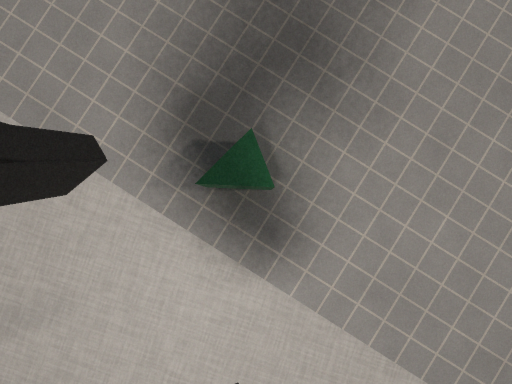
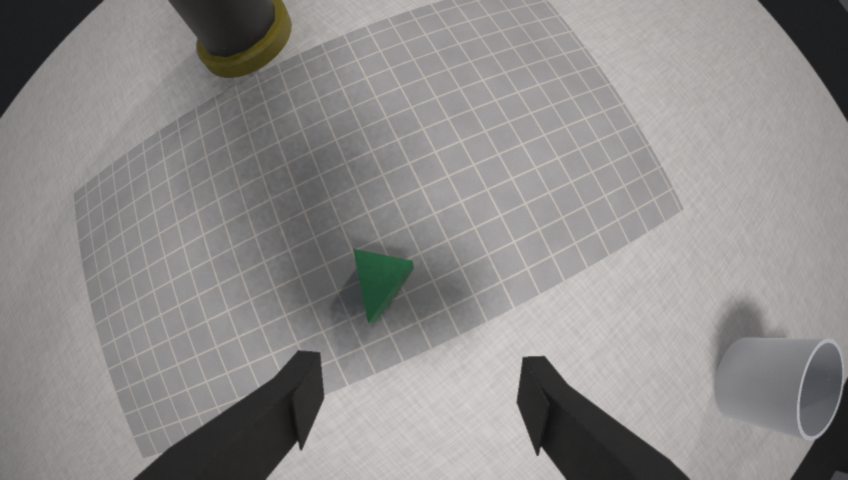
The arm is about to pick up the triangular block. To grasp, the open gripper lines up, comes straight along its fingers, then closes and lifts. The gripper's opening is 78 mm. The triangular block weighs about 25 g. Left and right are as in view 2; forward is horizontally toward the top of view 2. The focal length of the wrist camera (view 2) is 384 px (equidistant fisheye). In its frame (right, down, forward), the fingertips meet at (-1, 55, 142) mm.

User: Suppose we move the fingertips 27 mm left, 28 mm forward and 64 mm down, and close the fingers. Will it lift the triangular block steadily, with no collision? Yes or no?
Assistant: No

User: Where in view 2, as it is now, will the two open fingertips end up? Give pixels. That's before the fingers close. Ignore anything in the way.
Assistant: (306, 305) and (443, 310)
